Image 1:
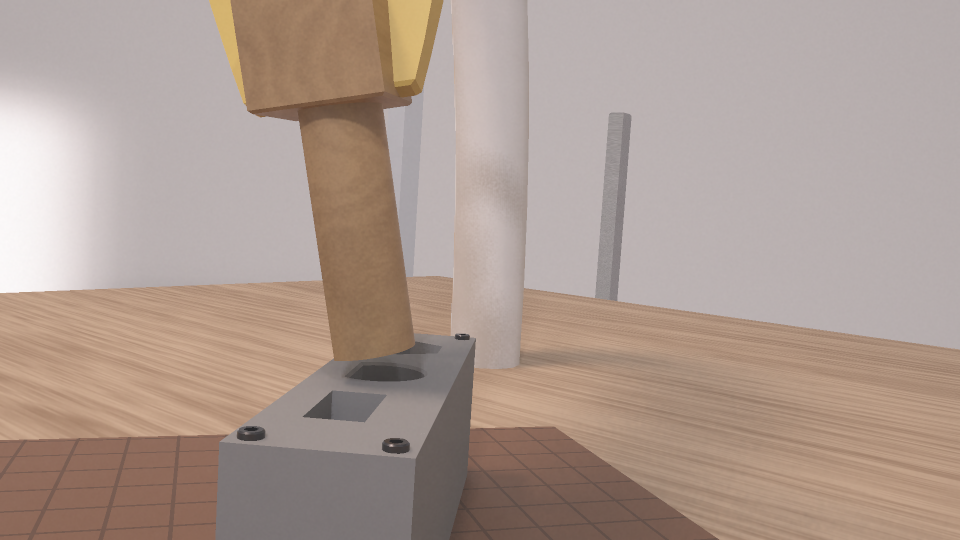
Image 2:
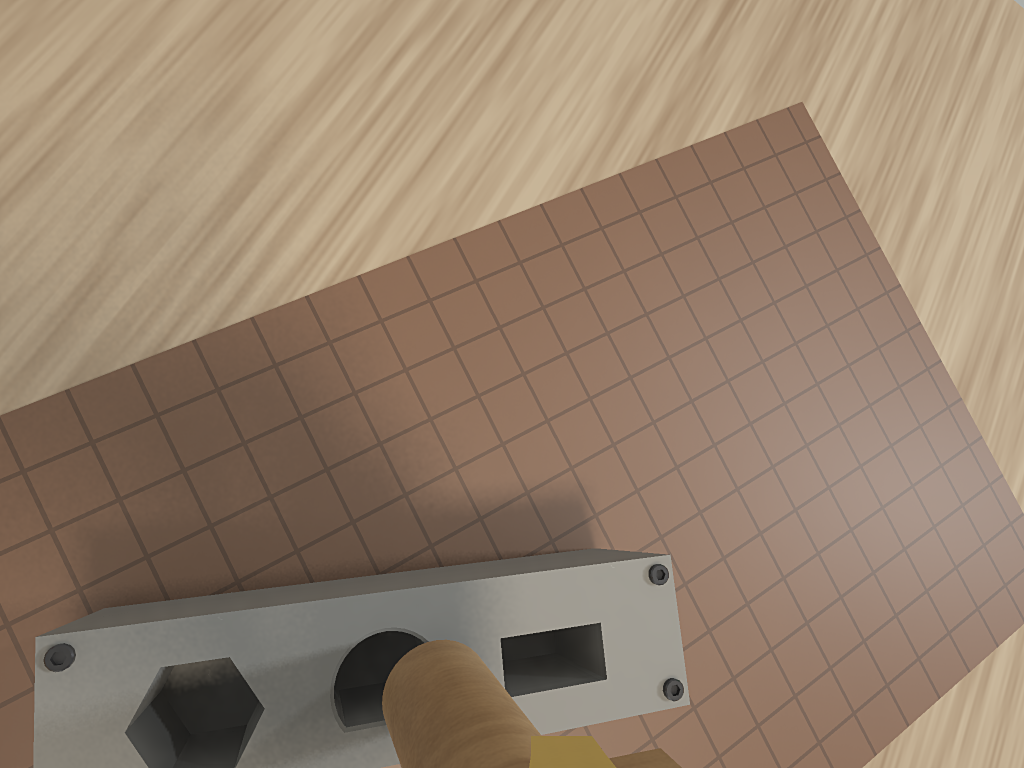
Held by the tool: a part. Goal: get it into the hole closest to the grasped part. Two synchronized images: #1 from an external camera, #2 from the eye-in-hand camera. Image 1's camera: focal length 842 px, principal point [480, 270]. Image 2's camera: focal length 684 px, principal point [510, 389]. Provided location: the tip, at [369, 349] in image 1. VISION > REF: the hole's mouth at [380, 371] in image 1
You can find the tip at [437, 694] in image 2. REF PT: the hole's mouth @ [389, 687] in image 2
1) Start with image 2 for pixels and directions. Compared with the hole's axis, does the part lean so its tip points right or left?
left

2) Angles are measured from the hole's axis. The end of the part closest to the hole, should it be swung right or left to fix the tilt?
It should be swung right.

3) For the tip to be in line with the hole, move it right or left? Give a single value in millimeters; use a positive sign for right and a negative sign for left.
-12

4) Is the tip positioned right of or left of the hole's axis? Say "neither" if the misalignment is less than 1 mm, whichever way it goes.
right

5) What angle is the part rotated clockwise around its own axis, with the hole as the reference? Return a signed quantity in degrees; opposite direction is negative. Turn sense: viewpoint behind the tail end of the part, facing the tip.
2

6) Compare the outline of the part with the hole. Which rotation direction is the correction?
Counterclockwise

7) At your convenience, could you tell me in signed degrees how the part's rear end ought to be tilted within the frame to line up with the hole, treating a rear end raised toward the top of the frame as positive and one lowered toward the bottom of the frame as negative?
+10°

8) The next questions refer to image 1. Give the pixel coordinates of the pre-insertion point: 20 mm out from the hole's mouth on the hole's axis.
[384, 312]

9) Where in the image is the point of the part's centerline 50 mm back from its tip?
[347, 194]

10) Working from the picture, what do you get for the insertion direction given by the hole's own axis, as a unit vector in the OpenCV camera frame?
[-0.06, 0.99, 0.08]

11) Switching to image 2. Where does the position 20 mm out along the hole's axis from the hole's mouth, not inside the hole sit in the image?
[398, 705]

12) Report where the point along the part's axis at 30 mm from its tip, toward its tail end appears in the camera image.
[467, 750]

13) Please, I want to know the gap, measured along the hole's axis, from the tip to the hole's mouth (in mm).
9 mm

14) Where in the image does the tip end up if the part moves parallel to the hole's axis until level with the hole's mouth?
[431, 687]

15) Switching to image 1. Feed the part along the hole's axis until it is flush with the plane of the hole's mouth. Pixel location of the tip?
[368, 377]

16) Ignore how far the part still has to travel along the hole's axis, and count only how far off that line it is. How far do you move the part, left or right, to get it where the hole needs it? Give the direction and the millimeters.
4 mm right

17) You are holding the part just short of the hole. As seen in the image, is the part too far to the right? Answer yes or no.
No
